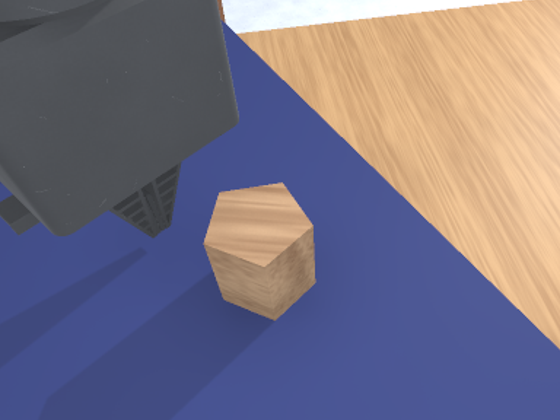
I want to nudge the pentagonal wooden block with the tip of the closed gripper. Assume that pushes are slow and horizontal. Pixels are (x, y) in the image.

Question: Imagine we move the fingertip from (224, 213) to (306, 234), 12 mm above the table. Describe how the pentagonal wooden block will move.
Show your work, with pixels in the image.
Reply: In the image, it goes mostly right.
The center of mass is at (262, 252). Projected to the push's height, it's at (265, 264).
The push's line passes above the center of mass.
Pushing right, above the center of mass, turns it clockwise.
Answer: It slides, and turns clockwise by about 55° (seen from above).
